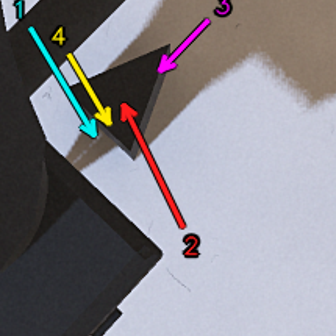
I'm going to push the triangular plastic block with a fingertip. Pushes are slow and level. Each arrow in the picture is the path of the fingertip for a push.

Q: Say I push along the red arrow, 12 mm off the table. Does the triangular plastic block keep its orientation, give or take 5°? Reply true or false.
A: false
